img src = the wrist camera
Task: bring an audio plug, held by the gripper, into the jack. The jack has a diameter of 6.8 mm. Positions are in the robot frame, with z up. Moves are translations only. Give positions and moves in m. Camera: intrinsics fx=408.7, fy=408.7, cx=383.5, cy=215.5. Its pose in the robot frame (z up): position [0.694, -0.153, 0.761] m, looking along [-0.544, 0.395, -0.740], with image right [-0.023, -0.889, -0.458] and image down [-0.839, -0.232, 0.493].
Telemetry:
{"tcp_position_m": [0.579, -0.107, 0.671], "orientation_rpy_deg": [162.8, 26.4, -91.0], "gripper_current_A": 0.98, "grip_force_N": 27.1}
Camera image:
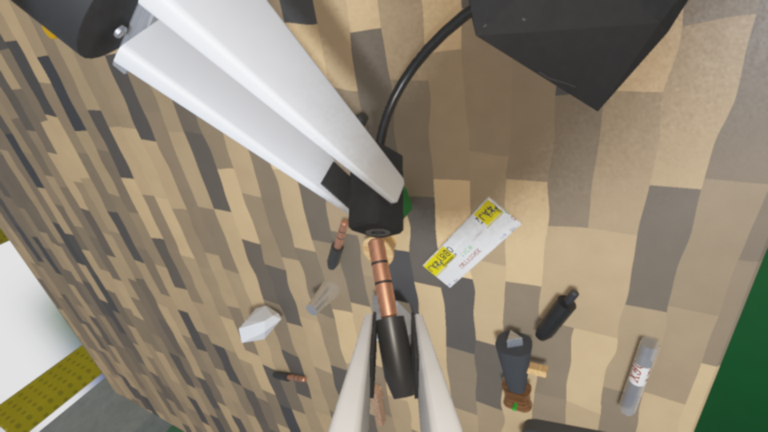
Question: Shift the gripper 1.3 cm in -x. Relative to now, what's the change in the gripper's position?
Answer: [-0.013, 0.000, 0.000]

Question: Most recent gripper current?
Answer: 0.98 A
